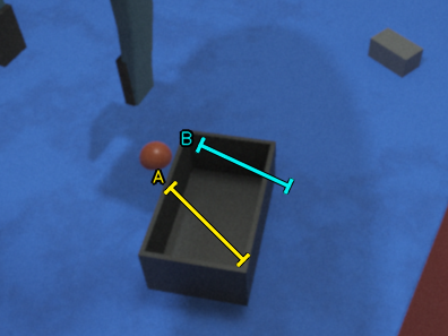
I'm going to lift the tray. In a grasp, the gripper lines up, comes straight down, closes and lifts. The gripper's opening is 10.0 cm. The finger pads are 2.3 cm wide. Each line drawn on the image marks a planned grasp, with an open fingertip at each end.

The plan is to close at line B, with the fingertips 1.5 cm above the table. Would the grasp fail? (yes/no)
yes
